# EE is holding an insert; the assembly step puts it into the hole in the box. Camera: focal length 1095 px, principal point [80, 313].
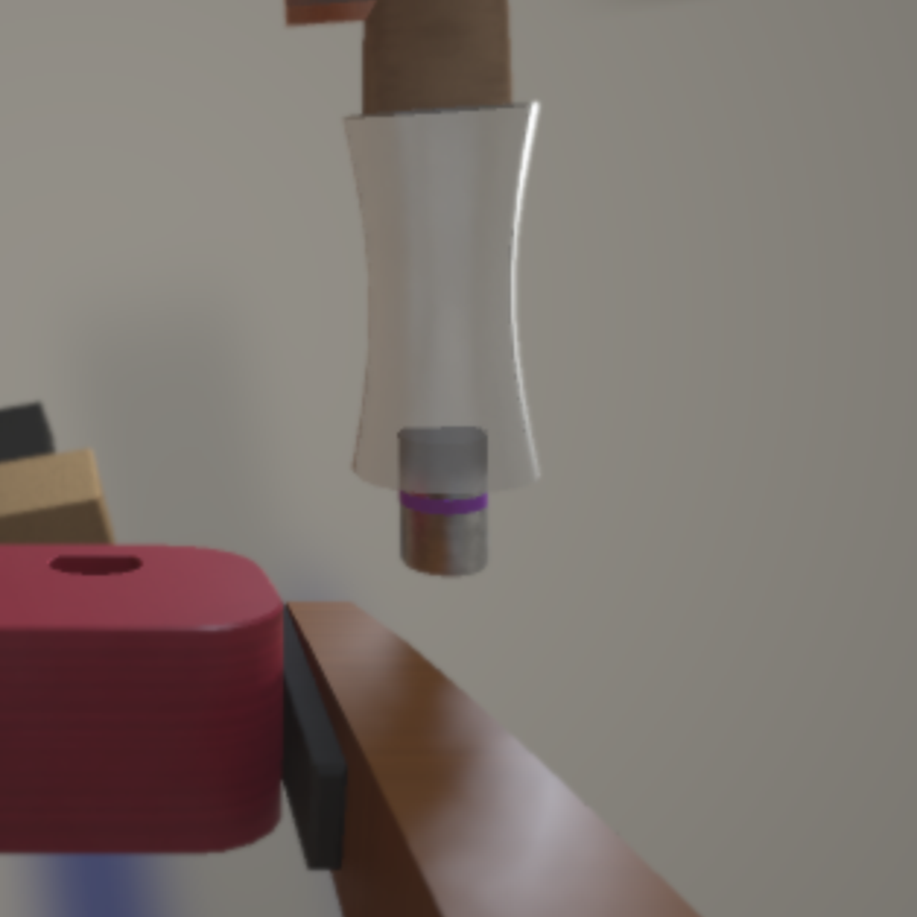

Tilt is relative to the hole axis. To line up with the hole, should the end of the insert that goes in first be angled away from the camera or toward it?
toward
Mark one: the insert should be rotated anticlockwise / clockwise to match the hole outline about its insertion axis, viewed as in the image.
anticlockwise
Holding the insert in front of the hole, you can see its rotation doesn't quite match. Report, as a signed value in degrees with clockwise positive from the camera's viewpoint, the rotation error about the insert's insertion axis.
+7 degrees
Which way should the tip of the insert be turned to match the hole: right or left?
Left
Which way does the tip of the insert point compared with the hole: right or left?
Right
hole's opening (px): [95, 562]
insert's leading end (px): [444, 561]
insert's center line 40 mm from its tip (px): [436, 79]
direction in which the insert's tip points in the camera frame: [0.06, 0.99, 0.13]
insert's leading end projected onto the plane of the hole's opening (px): [444, 568]
